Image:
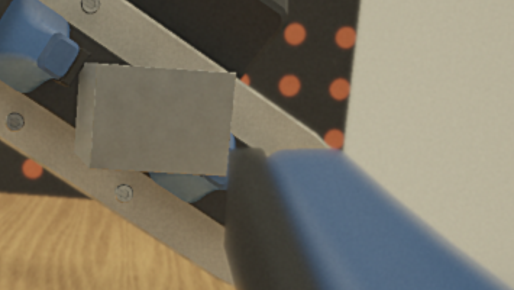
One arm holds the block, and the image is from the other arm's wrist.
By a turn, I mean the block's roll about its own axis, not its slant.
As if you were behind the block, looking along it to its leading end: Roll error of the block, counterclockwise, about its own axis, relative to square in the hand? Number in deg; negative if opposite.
-30
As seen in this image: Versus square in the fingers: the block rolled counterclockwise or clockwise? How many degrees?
counterclockwise, 30 degrees
